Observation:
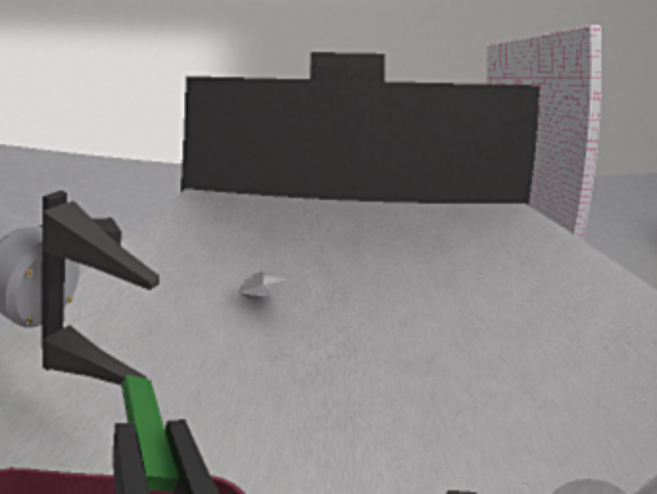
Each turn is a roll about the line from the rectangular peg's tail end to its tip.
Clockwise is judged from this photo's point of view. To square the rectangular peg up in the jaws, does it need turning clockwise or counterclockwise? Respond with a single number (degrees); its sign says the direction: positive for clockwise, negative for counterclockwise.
-16

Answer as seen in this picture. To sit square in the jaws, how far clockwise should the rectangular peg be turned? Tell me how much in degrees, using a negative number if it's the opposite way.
-16
